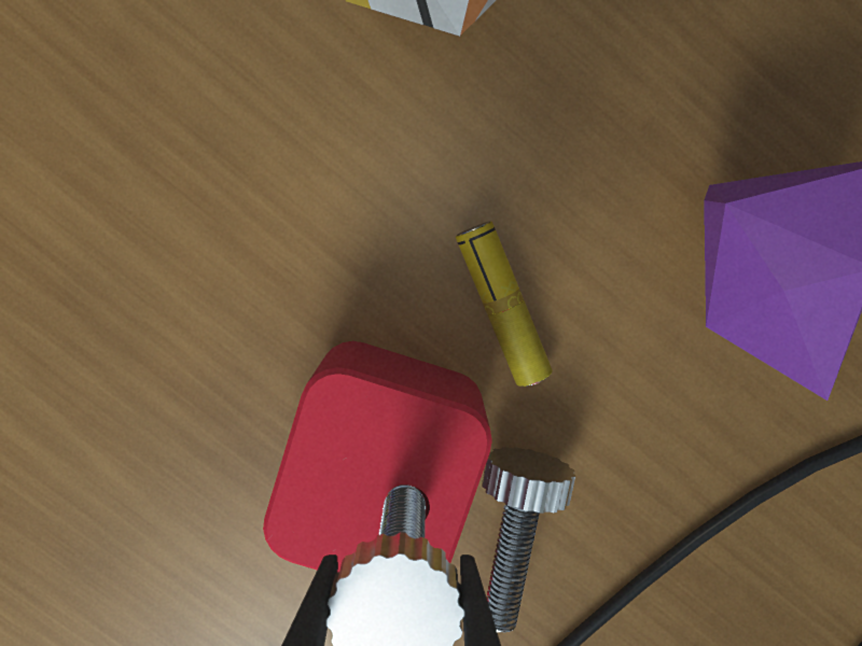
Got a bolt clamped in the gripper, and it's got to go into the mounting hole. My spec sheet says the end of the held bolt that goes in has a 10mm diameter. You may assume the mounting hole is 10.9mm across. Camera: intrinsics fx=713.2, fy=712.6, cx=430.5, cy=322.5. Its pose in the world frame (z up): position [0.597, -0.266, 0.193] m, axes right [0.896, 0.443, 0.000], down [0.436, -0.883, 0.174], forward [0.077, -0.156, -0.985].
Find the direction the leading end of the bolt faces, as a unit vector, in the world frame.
[0.00, 0.00, -1.00]

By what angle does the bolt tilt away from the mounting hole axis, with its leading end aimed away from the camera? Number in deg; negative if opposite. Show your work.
If it were straight, the bolt would be seen about 24° from end-on
It's seen about 24° from end-on
Its rear end leans 24 - 24 = 0°
Answer: 0

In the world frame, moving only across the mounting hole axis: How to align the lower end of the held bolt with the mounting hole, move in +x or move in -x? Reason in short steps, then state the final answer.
Move right ≈ 0.6 mm, along [0.93, 0.37, 0.00]
Move away from the camera ≈ 0.9 mm, along [0.37, -0.93, 0.00]
x: 0.6 × 0.93 + 0.9 × 0.37 = 0.9 mm
Answer: +x

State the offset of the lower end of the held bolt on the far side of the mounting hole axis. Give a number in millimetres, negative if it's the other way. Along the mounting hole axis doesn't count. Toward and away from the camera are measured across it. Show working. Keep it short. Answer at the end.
Leading end at [404, 503], mounting hole at [407, 507]
Gap along the axis ≈ 0.1 mm
Pushed straight in, it lands at [404, 503]
Its miss has a component of 3.6 px towards the camera
Scale that way ≈ 3.91 px/mm
Offset = 3.6 / 3.91 = 0.9 mm
Answer: -0.9

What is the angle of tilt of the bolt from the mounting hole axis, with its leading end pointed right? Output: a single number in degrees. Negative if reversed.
0

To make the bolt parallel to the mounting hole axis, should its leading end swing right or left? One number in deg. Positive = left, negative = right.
0

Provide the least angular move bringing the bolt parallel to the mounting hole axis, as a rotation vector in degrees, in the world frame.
[0, 0, 0]
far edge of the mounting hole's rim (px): [405, 528]
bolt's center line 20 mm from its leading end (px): [401, 543]
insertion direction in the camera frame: [0.00, -0.17, 0.98]
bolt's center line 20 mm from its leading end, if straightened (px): [401, 543]
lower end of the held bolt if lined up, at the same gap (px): [407, 507]
